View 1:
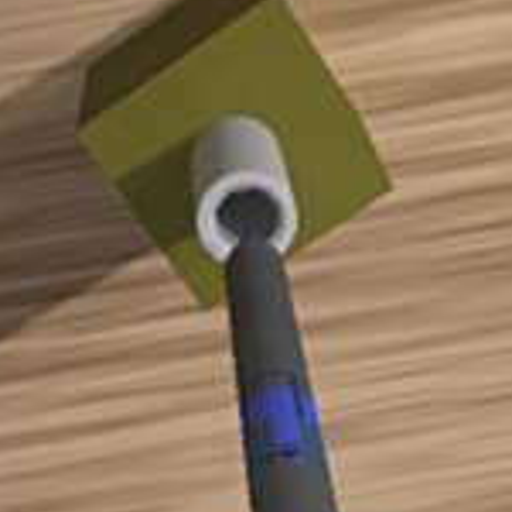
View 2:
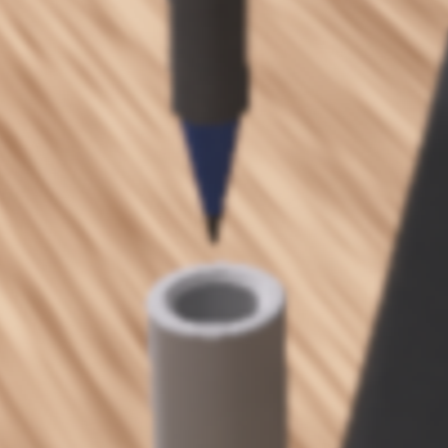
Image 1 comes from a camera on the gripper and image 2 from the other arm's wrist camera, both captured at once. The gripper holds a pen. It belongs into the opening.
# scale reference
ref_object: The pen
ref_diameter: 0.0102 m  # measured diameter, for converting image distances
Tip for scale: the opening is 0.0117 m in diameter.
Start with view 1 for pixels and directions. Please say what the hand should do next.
It's lined up and straight, so push it straight in.
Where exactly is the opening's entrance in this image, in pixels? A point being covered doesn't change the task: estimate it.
(246, 221)
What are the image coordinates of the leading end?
(248, 233)
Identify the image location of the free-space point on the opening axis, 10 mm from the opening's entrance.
(249, 237)
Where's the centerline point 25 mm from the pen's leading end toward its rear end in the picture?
(255, 279)
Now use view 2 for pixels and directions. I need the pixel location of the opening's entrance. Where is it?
(216, 297)
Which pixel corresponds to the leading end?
(214, 243)
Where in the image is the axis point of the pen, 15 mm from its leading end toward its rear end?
(211, 140)
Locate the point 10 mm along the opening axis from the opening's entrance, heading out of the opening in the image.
(214, 230)
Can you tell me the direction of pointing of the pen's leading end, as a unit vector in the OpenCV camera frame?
[0.00, 0.93, 0.36]
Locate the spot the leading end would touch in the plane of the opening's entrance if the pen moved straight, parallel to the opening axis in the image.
(215, 297)
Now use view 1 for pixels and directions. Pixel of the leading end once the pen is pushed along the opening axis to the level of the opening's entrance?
(245, 220)
